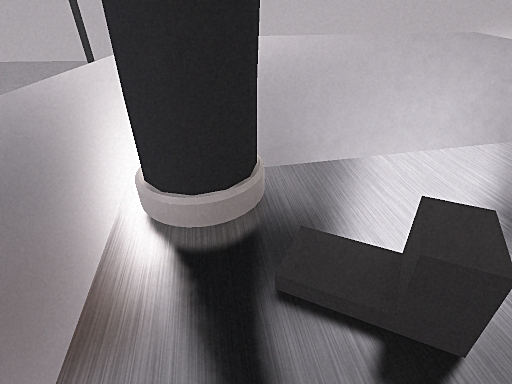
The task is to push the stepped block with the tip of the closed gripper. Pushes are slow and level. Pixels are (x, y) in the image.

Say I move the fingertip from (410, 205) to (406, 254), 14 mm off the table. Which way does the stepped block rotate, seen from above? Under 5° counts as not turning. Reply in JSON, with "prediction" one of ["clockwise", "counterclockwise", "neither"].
{"prediction": "neither"}
